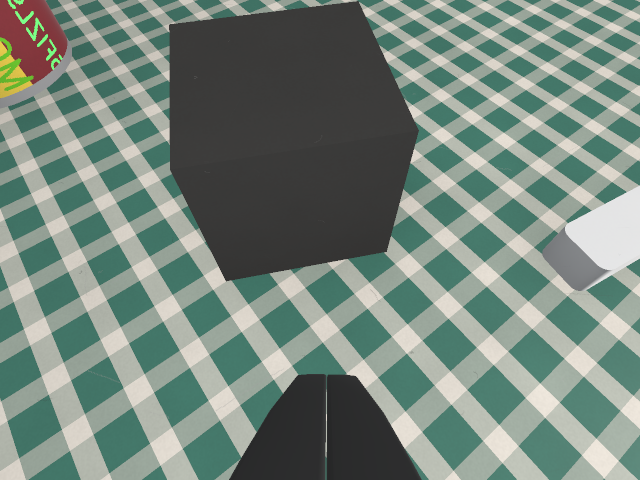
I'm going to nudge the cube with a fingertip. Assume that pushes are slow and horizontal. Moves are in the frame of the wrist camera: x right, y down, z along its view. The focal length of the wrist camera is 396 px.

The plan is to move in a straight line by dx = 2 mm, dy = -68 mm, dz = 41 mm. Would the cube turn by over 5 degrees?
Yes.
